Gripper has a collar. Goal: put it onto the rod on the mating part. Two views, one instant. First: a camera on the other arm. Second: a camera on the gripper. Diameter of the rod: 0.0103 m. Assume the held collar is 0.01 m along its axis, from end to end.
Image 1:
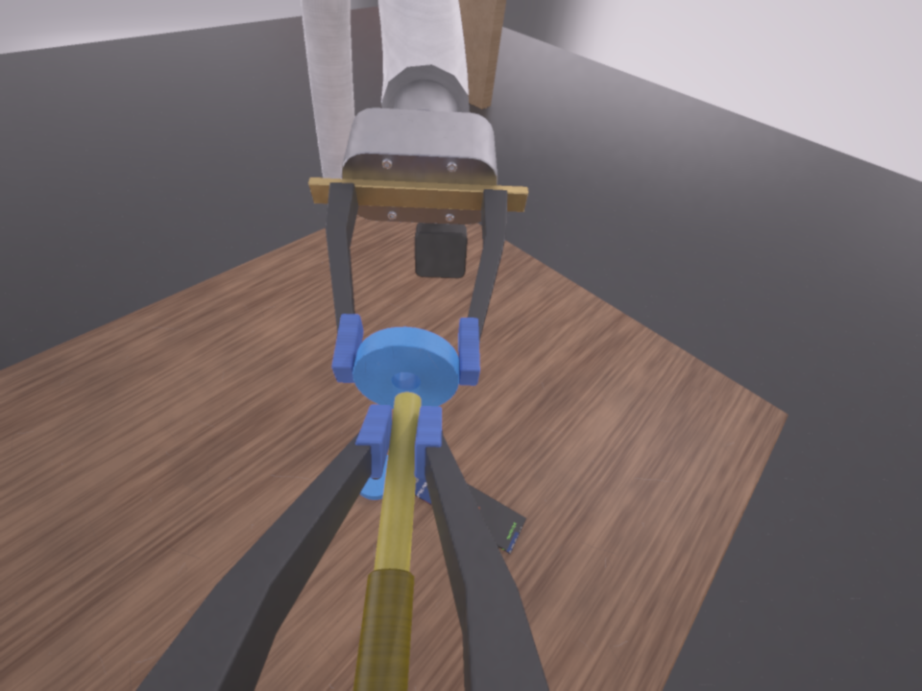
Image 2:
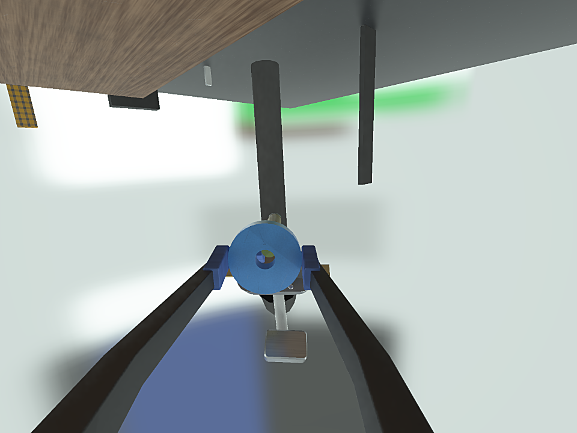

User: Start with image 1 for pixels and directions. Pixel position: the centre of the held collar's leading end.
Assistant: (406, 381)

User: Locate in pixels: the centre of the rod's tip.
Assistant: (408, 400)

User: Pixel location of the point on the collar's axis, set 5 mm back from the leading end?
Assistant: (407, 371)

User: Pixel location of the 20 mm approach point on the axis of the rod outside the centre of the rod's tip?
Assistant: (411, 361)

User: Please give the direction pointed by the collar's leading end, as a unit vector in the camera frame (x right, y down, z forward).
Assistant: [-0.01, 0.74, -0.68]

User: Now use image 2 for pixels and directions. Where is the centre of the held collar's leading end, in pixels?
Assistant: (265, 254)

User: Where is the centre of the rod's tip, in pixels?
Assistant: (269, 249)

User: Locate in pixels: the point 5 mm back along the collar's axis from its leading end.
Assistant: (265, 257)

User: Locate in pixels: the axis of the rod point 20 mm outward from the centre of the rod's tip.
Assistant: (267, 260)

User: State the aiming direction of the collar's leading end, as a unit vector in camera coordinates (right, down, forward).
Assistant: [-0.03, -0.18, 0.98]

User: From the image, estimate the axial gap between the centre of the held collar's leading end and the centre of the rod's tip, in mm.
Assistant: 9.0

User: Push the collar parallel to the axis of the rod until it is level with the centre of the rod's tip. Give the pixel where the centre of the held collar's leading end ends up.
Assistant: (266, 250)

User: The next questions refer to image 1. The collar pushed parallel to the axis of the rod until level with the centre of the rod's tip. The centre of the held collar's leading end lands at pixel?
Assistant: (404, 399)

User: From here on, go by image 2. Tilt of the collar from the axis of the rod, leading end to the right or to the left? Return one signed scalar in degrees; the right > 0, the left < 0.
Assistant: -1

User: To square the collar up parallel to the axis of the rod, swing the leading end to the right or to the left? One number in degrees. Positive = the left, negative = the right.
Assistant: -1

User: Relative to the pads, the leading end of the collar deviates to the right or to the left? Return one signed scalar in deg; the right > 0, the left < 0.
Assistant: -1

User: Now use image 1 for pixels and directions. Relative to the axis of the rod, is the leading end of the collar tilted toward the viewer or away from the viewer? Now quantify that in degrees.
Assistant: 0°
